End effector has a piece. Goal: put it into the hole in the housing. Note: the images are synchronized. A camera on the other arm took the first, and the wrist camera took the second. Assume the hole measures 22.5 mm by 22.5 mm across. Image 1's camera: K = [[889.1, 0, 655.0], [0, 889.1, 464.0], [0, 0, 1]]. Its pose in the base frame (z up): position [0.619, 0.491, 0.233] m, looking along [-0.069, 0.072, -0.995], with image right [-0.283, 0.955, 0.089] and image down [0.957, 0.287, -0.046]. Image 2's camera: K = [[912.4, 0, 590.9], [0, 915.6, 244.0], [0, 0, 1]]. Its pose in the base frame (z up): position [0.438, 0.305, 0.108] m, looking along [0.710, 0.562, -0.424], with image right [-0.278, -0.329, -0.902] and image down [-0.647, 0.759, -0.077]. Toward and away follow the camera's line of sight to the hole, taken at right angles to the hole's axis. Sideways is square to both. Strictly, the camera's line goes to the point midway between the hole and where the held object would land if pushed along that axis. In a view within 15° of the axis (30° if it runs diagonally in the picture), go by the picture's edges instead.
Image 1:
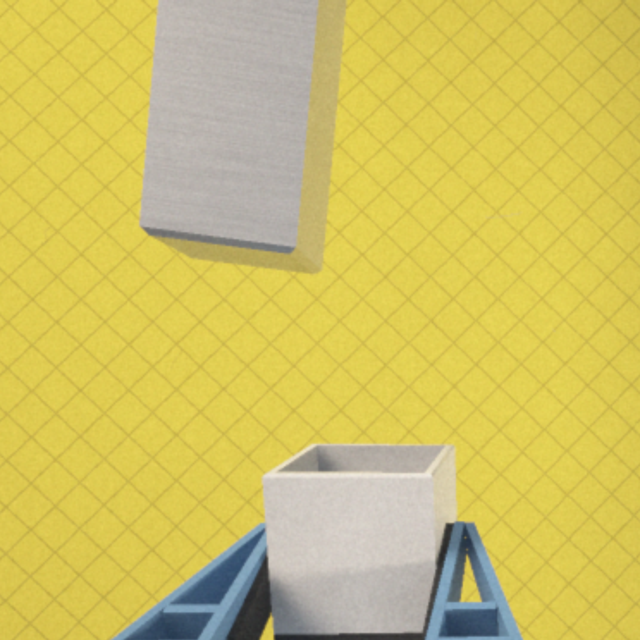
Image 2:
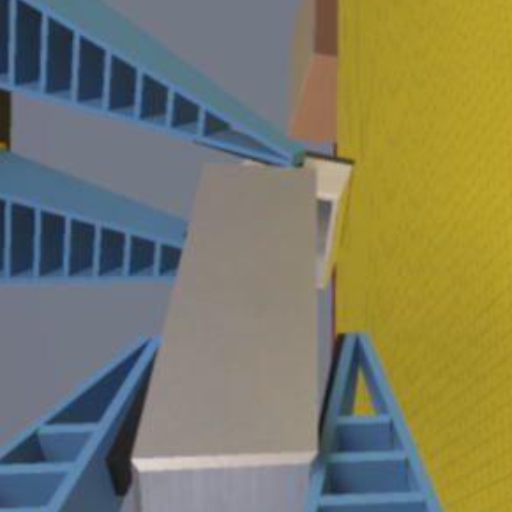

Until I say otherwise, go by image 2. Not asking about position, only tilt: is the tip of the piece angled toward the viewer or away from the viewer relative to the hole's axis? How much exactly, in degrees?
Toward, 2°

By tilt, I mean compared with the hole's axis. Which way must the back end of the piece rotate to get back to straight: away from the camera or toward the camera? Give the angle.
Toward the camera, 2°

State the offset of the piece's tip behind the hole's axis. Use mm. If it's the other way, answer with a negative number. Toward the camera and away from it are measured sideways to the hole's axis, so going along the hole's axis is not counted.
-17.3

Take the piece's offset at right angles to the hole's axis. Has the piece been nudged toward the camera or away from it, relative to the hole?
Toward it

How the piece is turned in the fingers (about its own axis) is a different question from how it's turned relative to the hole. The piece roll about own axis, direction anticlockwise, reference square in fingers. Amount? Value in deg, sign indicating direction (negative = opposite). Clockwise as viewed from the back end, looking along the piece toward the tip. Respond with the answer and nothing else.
-7

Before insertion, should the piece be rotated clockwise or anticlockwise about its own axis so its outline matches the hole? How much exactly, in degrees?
Clockwise, 5°

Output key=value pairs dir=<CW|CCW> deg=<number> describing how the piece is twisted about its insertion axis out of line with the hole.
dir=CCW deg=5

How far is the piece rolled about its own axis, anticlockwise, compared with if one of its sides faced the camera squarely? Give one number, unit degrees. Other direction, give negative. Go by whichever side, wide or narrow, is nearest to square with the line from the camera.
5

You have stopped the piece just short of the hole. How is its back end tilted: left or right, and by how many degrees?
Right, 11°

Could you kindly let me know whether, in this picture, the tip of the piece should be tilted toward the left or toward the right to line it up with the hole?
The tip should be tilted toward the right.
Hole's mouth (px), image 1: (367, 457)
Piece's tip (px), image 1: (238, 256)
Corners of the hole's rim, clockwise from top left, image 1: (275, 472), (316, 445), (445, 445), (424, 472)
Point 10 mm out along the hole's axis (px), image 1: (364, 398)
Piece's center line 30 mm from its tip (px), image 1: (255, 64)
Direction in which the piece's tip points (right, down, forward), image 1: [-0.10, 0.99, 0.03]
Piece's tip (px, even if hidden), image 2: (261, 210)
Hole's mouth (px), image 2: (280, 235)
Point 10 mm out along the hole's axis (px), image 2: (272, 250)
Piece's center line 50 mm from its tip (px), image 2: (246, 350)
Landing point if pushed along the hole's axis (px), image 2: (289, 164)
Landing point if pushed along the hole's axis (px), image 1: (253, 457)
